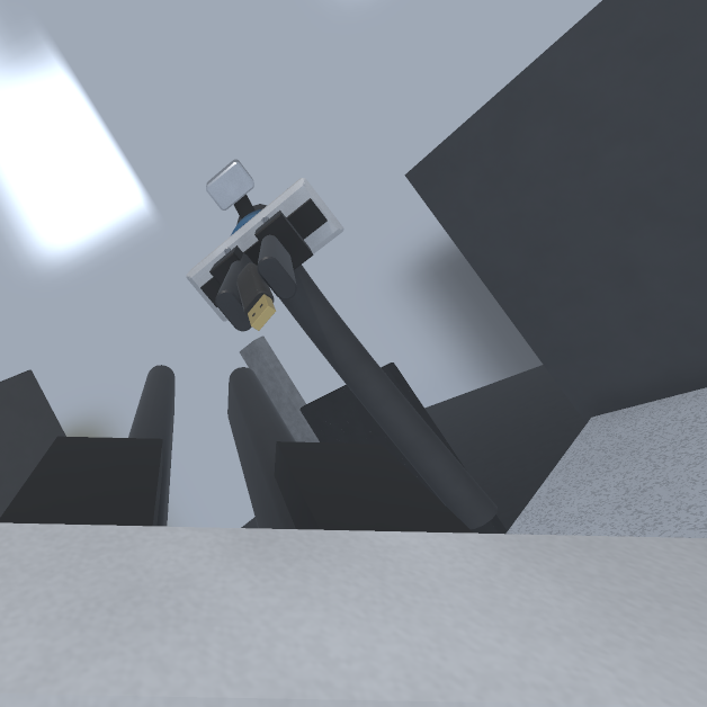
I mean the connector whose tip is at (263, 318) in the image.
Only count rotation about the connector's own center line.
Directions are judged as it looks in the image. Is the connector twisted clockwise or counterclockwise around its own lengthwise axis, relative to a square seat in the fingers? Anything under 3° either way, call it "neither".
Counterclockwise
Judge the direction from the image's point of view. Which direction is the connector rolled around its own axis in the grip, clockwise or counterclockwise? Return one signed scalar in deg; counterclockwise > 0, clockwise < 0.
14
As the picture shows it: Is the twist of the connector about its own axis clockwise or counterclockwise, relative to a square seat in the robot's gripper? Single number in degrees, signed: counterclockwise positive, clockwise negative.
14
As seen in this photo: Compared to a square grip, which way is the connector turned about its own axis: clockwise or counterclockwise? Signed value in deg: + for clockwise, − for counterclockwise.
-14
